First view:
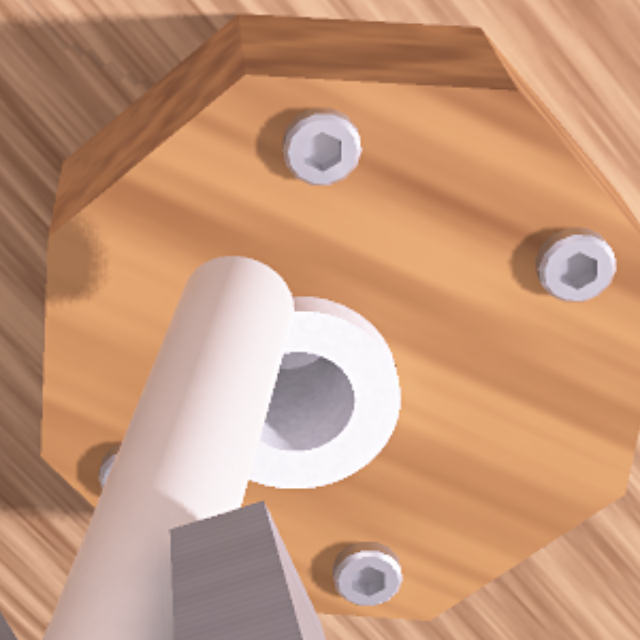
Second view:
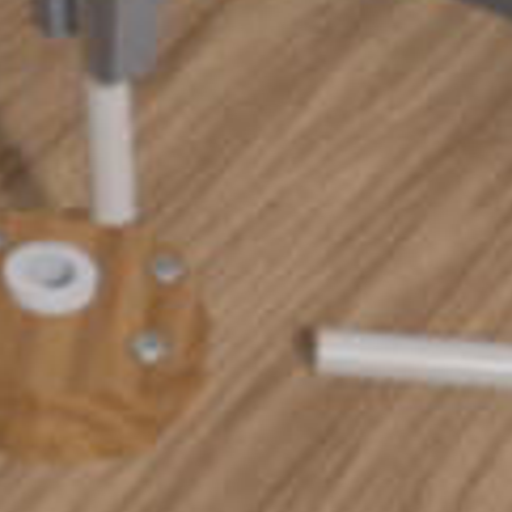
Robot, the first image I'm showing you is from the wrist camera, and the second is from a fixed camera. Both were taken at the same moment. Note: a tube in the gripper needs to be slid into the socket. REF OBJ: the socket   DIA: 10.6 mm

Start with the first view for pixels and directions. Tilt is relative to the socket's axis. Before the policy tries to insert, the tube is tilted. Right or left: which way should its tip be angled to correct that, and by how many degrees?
Left, 12 degrees

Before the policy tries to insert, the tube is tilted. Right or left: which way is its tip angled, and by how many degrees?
Right, 12 degrees

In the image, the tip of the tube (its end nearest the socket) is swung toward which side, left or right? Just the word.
right

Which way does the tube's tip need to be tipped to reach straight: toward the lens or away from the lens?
Away from the lens, by 4°.

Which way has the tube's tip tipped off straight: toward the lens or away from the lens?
Toward the lens, by 4°.

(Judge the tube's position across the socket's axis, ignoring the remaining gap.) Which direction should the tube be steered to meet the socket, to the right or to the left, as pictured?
It should be steered to the right.

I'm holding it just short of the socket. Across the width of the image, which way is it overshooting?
To the left.

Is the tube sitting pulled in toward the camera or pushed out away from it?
Pulled in toward the camera, 14.8 mm.

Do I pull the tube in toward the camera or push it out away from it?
Push it out away from the camera, 14.8 mm.

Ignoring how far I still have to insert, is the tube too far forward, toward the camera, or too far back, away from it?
It's too far forward.
